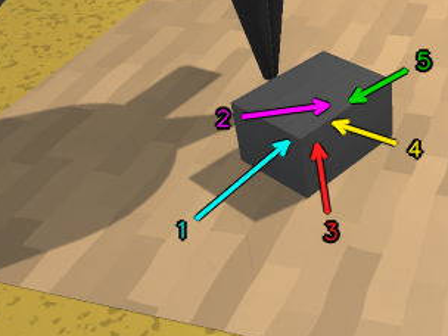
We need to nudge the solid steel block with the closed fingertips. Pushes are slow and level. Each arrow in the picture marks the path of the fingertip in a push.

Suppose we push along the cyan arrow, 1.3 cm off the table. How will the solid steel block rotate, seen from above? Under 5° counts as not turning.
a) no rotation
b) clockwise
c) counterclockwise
a
